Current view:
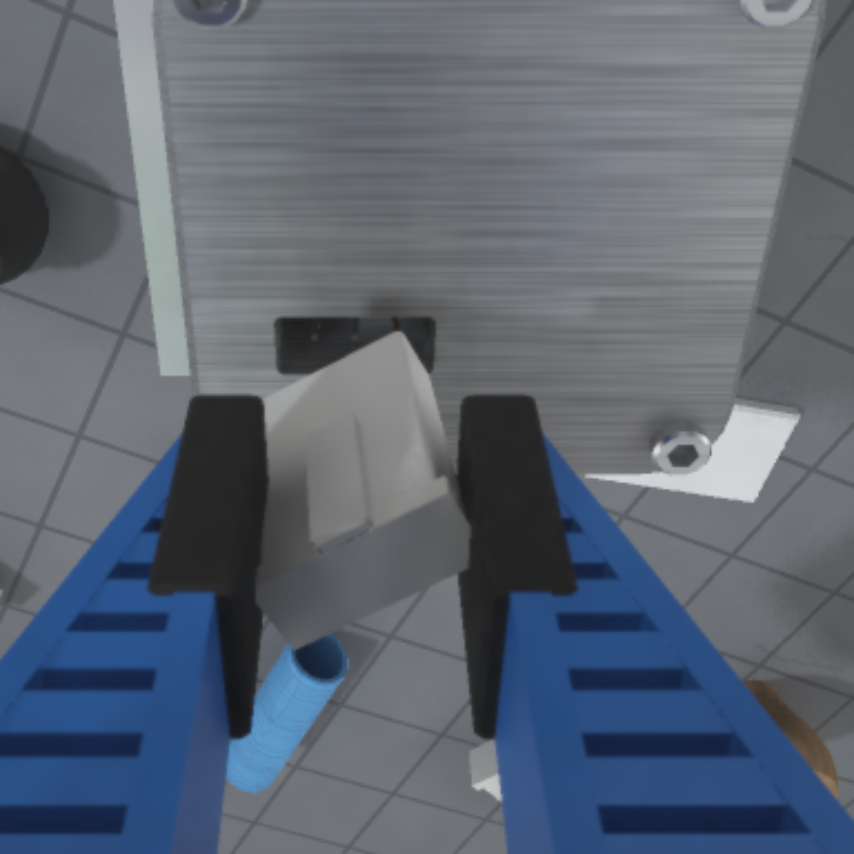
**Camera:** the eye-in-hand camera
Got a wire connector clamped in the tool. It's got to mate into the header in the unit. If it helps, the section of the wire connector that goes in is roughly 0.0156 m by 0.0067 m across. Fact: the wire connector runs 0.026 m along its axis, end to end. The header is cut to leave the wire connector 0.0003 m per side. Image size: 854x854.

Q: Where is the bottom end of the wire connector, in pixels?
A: (345, 388)
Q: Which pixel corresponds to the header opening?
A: (355, 346)
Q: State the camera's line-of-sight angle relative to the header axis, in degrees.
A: 37 deg
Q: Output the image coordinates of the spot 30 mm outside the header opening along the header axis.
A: (352, 582)
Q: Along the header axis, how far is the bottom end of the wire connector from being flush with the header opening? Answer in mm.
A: 5.0 mm
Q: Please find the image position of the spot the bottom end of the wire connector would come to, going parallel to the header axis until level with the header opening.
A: (346, 357)
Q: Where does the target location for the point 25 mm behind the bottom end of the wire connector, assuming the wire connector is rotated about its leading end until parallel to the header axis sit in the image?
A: (340, 595)
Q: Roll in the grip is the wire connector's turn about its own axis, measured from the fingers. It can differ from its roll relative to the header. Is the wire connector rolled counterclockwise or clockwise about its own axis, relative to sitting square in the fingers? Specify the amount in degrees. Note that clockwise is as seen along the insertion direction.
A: Counterclockwise, 28 deg
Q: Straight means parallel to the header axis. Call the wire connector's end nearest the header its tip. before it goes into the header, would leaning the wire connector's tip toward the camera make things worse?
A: no
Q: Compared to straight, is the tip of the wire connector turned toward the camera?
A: No
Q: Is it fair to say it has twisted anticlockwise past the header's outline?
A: Yes
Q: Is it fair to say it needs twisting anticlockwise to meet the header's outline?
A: No
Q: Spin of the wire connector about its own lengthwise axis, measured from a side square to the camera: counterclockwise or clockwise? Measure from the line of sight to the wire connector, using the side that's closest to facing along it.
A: Counterclockwise
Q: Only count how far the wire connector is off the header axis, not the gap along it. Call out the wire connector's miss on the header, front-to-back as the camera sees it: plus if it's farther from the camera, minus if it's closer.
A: +1.5 mm
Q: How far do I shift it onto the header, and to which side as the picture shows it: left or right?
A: 0.9 mm to the right
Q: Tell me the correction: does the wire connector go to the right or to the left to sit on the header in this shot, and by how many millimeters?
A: To the right, 0.9 millimeters
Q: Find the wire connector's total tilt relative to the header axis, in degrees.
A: 8 deg
